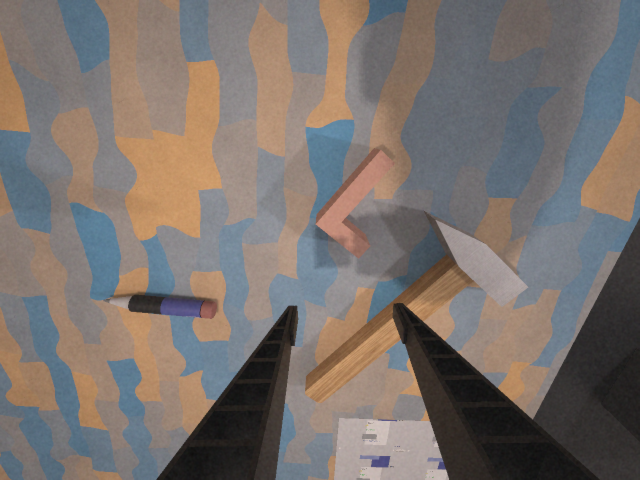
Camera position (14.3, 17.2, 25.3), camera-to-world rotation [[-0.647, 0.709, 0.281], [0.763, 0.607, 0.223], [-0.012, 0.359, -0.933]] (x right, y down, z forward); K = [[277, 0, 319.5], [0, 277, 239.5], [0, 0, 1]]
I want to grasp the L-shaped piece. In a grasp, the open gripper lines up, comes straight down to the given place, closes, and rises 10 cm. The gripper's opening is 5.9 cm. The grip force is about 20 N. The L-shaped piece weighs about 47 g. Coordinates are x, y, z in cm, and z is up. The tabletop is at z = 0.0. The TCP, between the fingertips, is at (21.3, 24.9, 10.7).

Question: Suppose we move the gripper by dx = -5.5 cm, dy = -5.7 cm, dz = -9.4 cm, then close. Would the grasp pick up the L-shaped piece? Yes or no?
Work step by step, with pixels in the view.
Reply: Open fingertips: (295, 166) and (366, 163)
Their height above the table: 1.3 cm
Way in: a finger hits the L-shaped piece at (369, 172).
Answer: No

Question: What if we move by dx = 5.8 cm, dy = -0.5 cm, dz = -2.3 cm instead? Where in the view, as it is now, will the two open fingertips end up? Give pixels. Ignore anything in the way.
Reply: (247, 339) and (325, 337)

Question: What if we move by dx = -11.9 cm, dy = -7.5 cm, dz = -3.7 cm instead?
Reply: (331, 68) and (436, 64)

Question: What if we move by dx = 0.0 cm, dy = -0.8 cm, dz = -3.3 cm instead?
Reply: (293, 279) and (374, 277)

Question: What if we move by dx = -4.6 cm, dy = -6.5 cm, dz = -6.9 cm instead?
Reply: (277, 172) and (354, 169)
